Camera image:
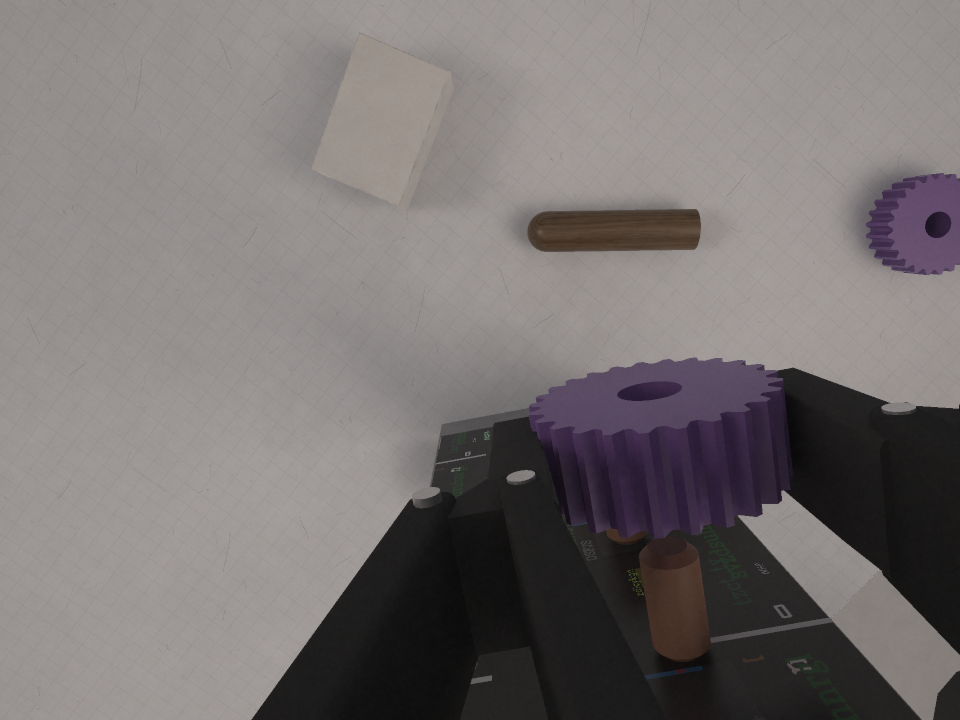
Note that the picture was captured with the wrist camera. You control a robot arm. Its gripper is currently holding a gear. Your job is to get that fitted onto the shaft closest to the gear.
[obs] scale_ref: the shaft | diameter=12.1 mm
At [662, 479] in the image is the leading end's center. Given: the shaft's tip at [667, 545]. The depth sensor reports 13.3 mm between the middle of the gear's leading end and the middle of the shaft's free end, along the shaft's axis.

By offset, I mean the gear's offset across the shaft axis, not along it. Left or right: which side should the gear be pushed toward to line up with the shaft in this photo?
left
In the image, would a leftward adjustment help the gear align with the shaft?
Yes
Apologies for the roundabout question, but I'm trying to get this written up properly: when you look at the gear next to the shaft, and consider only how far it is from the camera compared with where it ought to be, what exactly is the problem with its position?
It's too far from the camera
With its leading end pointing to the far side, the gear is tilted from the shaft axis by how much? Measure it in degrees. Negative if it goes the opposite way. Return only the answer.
0.7
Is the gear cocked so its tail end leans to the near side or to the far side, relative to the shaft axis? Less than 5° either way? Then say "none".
none
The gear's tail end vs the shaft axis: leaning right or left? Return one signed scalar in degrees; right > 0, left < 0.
0.1
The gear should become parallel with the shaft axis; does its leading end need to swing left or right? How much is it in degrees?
Right, 0.1°
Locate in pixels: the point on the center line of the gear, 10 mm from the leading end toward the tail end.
[655, 434]
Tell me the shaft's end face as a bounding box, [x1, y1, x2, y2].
[647, 536, 687, 555]
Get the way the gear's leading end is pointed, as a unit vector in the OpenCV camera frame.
[0.19, 0.96, 0.20]
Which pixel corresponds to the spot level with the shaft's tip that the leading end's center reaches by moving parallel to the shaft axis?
[670, 537]
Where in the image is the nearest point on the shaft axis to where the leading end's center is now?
[658, 486]
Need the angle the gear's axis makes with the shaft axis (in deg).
0.7°
